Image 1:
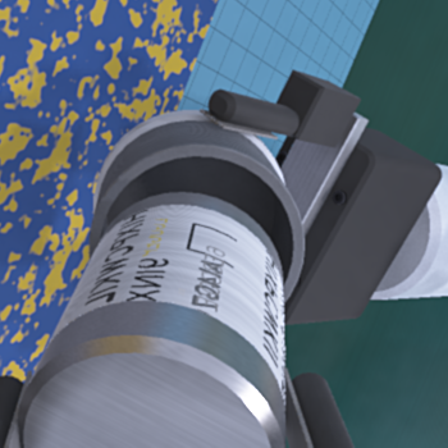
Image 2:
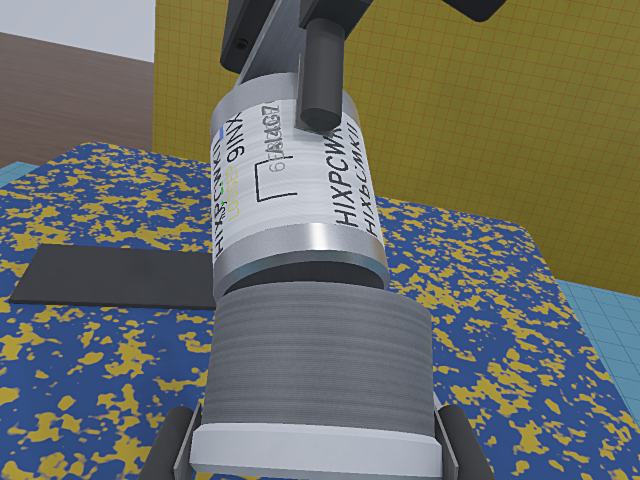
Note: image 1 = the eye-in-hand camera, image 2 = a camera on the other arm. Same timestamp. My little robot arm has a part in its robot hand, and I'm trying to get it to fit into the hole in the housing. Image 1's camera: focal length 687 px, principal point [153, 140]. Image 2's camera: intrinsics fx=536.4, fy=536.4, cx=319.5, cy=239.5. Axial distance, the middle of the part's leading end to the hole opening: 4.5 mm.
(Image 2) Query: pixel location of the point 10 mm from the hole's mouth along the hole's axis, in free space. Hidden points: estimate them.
[325, 279]
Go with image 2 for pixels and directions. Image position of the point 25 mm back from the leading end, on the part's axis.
[295, 220]
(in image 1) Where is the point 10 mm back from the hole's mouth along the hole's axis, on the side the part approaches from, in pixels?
[199, 265]
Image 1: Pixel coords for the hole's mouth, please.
[196, 249]
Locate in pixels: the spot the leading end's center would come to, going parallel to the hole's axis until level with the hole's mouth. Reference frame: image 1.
[186, 267]
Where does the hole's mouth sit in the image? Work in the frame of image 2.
[323, 315]
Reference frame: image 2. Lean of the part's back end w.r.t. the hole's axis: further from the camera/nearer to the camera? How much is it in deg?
further, 6°
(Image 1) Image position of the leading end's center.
[187, 274]
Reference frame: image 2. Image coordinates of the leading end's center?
[303, 298]
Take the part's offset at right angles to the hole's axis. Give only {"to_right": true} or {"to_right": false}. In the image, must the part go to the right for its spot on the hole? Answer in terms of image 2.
{"to_right": true}
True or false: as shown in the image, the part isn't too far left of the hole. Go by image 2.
False
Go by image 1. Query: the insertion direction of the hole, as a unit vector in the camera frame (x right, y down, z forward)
[0.00, -0.24, 0.97]
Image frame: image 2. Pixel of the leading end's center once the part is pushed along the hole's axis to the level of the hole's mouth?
[302, 314]
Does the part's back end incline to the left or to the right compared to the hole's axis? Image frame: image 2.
left
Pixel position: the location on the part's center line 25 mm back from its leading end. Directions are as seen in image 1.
[174, 332]
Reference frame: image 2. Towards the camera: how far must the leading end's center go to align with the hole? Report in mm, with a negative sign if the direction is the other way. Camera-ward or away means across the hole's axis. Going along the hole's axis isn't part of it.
0.4
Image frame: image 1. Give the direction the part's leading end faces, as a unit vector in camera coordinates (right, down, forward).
[0.16, -0.34, 0.93]
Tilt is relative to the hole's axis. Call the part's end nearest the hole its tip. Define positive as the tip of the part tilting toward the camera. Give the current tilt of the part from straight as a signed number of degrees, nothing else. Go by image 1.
5
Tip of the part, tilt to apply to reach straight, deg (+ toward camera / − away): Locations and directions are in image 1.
-5°
